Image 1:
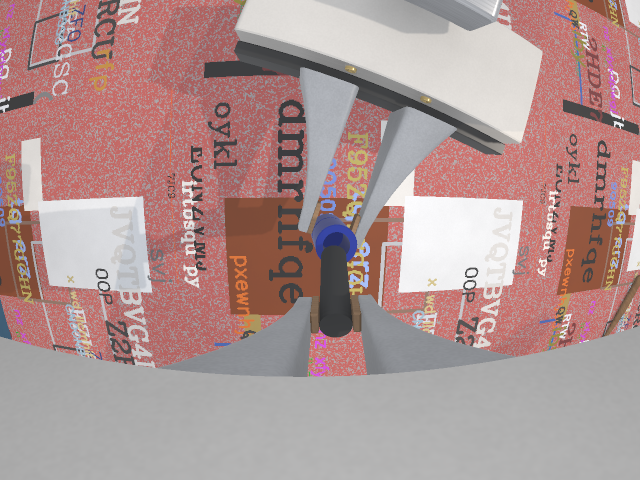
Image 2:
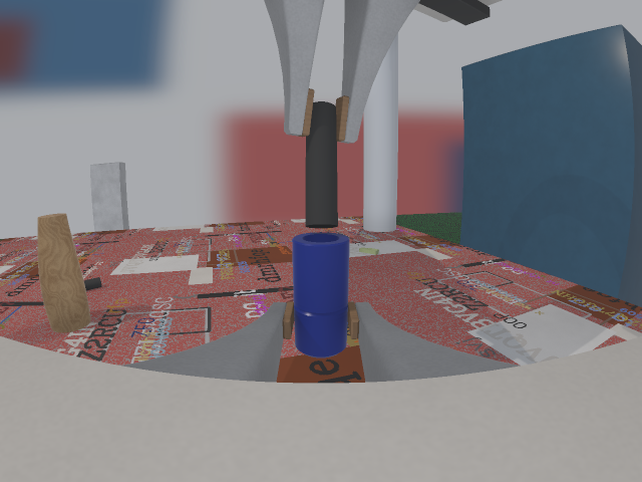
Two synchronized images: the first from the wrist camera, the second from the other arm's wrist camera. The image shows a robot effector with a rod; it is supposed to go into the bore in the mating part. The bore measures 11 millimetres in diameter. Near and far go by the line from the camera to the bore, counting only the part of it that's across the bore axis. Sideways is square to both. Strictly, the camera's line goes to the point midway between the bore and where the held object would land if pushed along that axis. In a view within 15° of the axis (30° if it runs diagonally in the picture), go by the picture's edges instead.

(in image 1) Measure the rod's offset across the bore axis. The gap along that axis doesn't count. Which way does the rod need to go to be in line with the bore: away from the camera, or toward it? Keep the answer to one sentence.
It needs to go toward the camera.
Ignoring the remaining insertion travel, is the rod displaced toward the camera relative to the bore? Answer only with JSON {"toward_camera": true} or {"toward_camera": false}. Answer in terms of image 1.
{"toward_camera": false}
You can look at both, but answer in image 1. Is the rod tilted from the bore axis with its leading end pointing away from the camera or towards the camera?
towards
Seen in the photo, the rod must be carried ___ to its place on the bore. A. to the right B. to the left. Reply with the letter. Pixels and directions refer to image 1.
A
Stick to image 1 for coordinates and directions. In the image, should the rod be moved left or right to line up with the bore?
Right
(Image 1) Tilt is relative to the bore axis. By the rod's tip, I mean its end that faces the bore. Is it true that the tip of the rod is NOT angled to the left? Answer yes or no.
yes
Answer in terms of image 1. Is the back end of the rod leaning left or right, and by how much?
Left, 13°
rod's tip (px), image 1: [333, 256]
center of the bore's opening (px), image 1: [336, 245]
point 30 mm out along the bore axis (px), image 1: [349, 266]
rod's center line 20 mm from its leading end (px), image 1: [334, 286]
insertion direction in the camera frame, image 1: [-0.08, -0.18, 0.98]
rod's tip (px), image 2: [321, 226]
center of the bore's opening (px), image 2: [320, 237]
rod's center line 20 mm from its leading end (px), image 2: [321, 163]
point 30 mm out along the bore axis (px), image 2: [320, 134]
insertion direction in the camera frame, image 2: [0.00, 0.98, 0.21]
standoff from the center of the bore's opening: 3 mm
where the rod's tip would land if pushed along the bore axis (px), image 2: [321, 235]
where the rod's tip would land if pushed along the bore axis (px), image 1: [332, 254]
